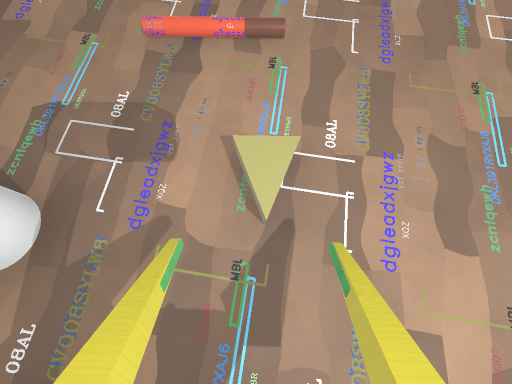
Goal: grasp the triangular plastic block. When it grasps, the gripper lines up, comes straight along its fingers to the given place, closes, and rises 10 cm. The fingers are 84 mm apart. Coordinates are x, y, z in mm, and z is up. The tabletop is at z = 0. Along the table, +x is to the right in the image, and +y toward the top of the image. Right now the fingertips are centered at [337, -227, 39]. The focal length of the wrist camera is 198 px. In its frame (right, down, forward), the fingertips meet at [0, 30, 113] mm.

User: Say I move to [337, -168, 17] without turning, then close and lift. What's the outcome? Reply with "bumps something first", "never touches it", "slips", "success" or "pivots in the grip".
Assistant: success
